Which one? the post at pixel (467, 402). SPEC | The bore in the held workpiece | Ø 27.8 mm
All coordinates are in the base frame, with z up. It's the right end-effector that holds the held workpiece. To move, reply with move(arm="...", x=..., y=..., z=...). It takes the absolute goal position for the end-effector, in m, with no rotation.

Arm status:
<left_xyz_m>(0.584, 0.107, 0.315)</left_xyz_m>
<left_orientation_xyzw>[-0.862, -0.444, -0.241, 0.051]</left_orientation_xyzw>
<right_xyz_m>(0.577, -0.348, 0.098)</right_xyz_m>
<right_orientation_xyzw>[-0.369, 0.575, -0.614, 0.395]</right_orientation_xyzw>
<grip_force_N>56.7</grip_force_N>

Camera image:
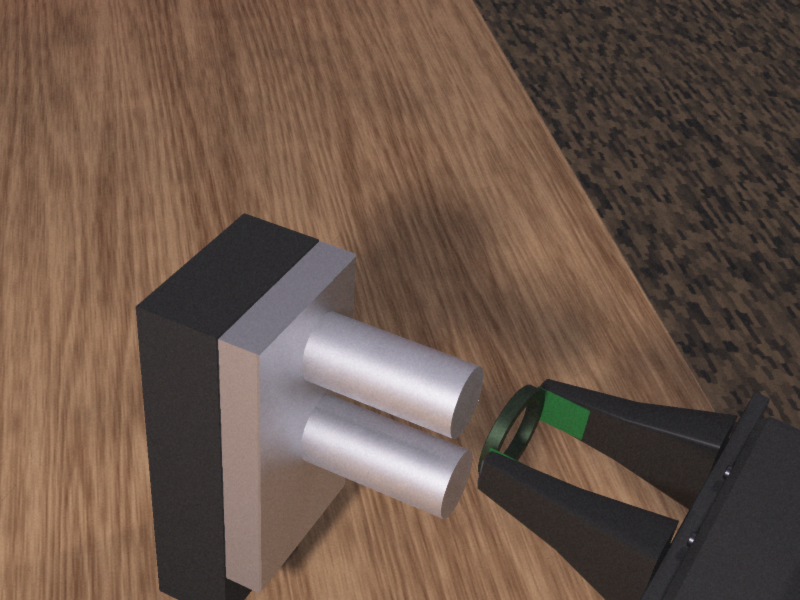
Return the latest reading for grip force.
56.7 N
